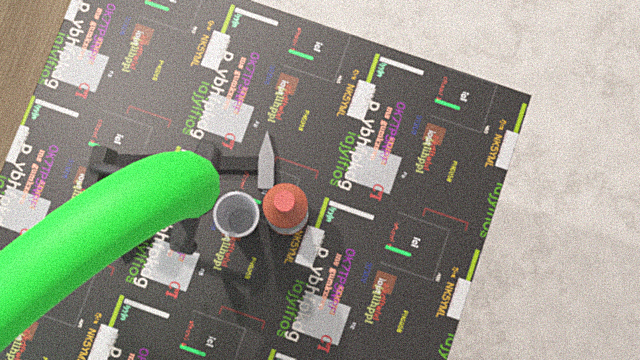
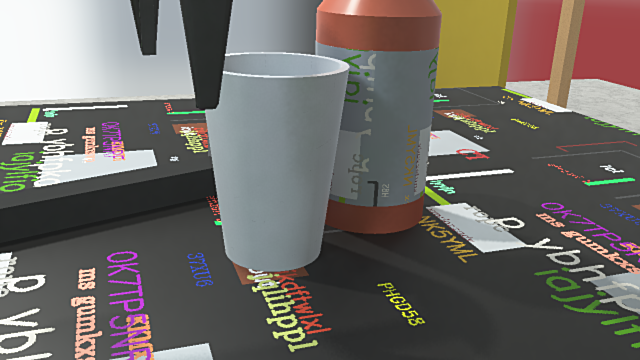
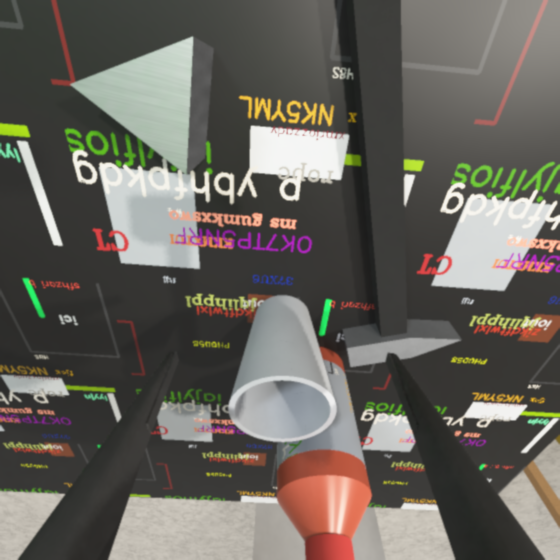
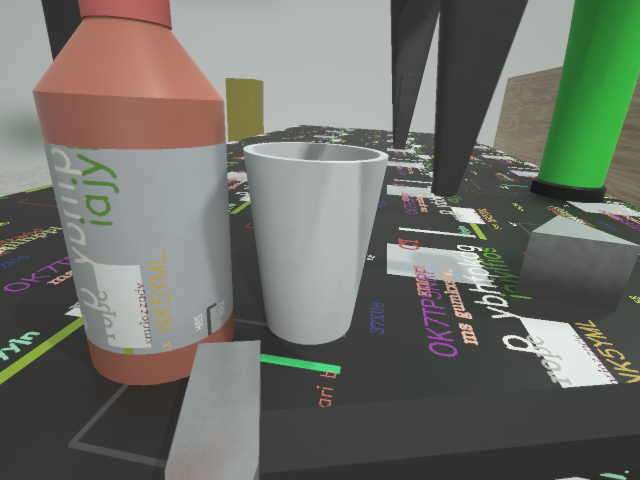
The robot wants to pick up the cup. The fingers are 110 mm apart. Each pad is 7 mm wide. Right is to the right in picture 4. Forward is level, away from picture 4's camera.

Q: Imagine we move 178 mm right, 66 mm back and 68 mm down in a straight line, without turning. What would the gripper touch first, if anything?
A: Nothing
